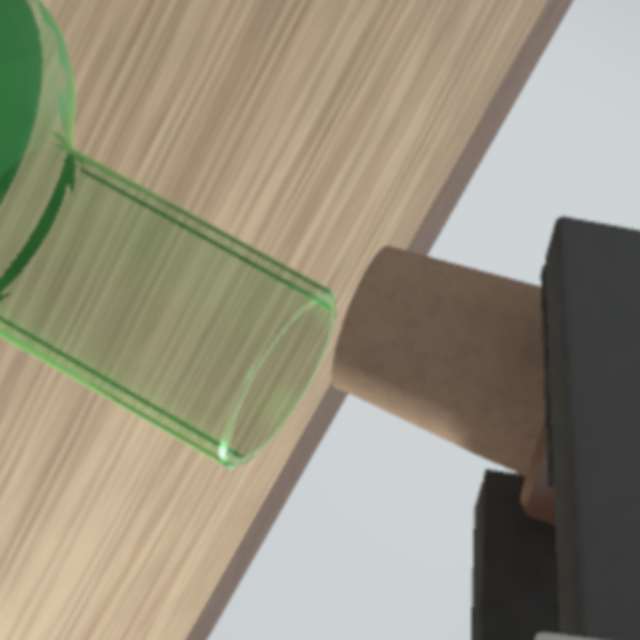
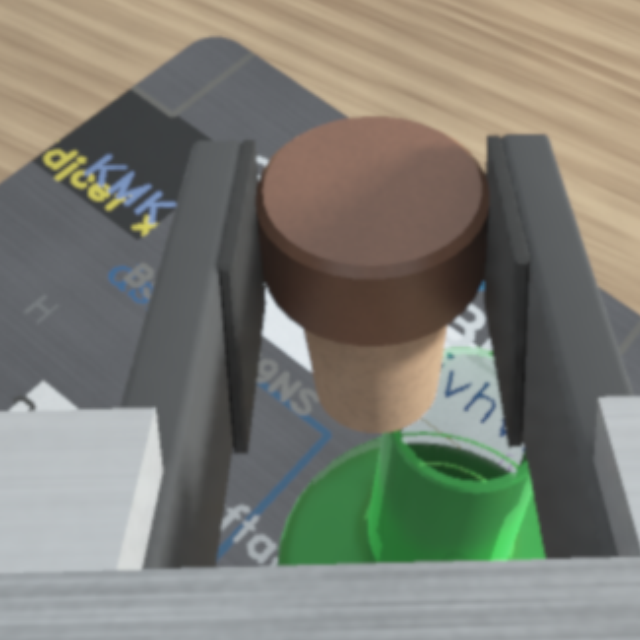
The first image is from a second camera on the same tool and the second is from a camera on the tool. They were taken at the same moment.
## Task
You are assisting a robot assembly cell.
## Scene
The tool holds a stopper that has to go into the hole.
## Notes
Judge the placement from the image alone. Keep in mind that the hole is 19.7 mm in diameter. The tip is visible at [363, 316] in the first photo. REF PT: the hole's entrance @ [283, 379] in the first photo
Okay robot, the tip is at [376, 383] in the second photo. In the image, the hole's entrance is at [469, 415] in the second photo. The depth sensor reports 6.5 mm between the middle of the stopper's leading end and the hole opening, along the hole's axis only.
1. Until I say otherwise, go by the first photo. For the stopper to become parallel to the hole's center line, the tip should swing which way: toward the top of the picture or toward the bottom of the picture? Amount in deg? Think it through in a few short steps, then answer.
Tip at [363, 316]
10 mm back along its center line: [451, 349]
If it were straight, that would be at [445, 361]
The difference has a component of 14.1 px toward the top of the picture
At about 9.63 px/mm, that's 14.1 / 9.63 = 1.5 mm
Its rear end leans asin(1.5 / 10) = 9° that way, so its tip points toward the bottom of the picture
Answer: 9° up

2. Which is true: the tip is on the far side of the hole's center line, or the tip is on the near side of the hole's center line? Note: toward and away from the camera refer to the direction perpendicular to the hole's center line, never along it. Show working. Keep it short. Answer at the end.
The first photo: tip at [363, 316], hole at [283, 379]
The second photo: tip at [376, 383], hole at [469, 415]
Let g be the gap along the axis, d the offset away from the first photo's camera, and s the offset downward in the first photo
s ≈ -10.1 mm
In the first photo it looks 3.8 mm out along the axis: 0.96 g + 0.28 d + 0.01 s = 3.8
In the second photo it looks 0.7 mm out along the axis: 0.52 g + 0.77 d - 0.38 s = 0.7
Solving: g = 6.5 mm, d = -8.5 mm
Answer: Near side

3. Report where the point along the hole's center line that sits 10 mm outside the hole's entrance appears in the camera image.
[360, 423]

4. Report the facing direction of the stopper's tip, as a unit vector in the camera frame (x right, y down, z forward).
[-0.93, -0.34, 0.10]

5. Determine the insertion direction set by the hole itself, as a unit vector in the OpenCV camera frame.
[-0.87, -0.47, 0.14]

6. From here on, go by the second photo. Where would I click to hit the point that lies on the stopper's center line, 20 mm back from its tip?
[374, 279]

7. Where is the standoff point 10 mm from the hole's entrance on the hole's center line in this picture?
[480, 376]

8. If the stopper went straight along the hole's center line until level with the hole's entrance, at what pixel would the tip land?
[373, 408]

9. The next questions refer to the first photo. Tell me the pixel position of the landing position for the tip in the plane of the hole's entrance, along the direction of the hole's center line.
[310, 287]

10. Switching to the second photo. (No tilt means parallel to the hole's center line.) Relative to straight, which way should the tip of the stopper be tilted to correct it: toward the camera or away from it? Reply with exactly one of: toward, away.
away

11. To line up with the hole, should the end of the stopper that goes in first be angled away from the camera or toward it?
away
